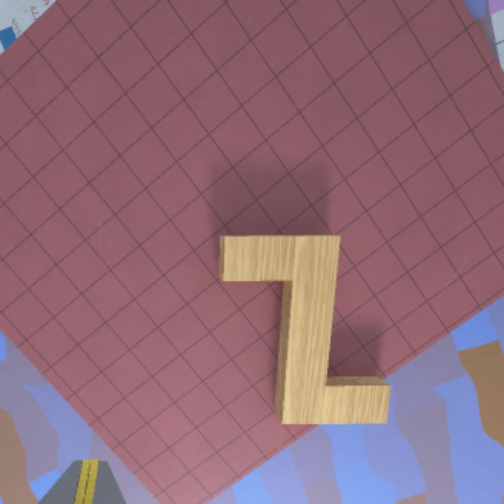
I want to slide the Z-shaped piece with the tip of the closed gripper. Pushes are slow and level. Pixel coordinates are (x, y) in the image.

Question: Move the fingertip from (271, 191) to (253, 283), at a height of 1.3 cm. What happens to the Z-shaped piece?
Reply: It slides, and turns counterclockwise by about 15° (seen from above).
